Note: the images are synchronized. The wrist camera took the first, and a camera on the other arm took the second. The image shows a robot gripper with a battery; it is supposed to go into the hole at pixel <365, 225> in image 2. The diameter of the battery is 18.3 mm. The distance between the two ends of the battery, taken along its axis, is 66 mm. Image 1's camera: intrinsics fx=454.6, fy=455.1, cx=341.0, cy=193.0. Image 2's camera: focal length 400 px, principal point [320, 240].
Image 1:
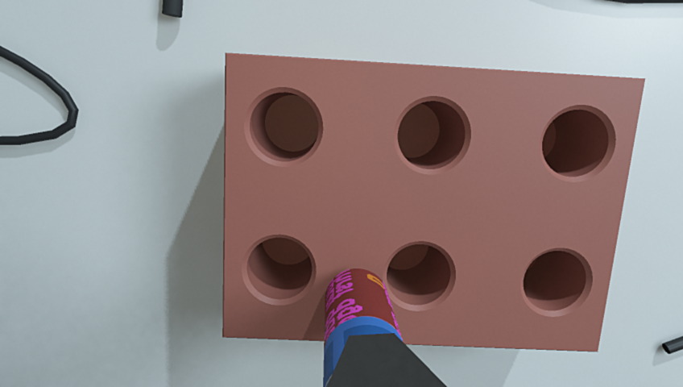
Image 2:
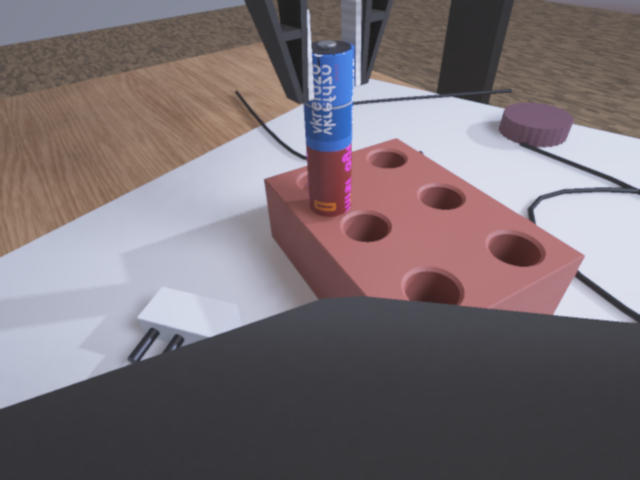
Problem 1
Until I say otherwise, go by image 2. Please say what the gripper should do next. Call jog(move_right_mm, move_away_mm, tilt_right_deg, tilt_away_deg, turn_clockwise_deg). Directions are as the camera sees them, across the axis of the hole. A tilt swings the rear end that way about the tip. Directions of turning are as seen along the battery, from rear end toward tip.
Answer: jog(15.5, -11.8, 0, 0, 0)
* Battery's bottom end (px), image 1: [356, 297]
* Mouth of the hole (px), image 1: [419, 276]
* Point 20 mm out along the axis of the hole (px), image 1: [434, 305]
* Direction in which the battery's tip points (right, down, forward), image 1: [-0.03, -0.19, 0.98]
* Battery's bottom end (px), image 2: [330, 204]
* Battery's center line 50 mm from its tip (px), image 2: [327, 91]
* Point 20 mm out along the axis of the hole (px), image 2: [368, 184]
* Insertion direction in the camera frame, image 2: [0.03, 0.76, 0.65]
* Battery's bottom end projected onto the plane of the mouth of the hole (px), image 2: [330, 208]
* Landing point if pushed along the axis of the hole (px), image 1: [356, 295]
